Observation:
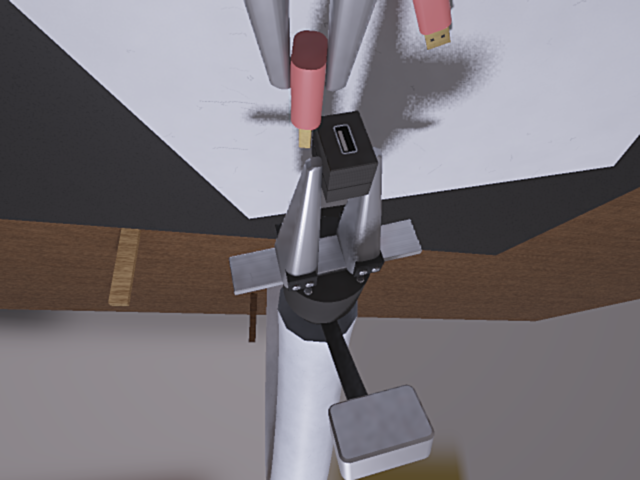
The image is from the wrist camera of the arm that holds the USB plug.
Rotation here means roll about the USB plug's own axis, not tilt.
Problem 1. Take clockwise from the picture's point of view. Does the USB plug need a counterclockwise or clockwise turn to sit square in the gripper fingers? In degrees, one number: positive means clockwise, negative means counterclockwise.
-3
